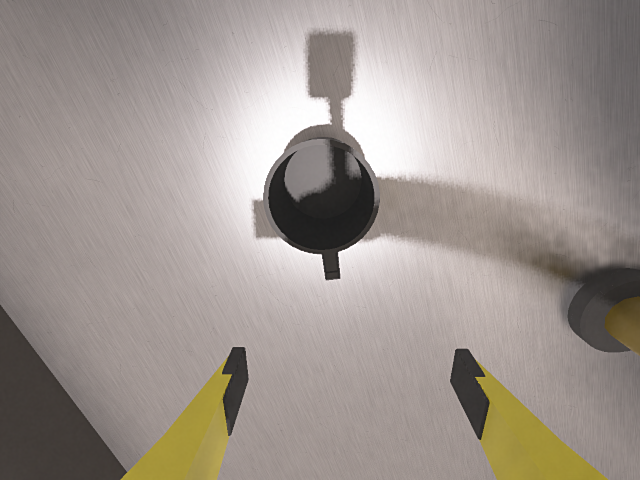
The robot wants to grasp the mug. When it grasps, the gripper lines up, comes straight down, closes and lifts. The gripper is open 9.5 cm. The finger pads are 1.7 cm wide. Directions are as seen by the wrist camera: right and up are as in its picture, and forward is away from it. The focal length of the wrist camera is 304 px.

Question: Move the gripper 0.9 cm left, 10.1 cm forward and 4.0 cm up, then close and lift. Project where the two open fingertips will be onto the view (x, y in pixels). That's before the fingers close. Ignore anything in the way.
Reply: (266, 262) and (385, 262)

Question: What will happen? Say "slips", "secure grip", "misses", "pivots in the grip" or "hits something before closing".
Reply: secure grip
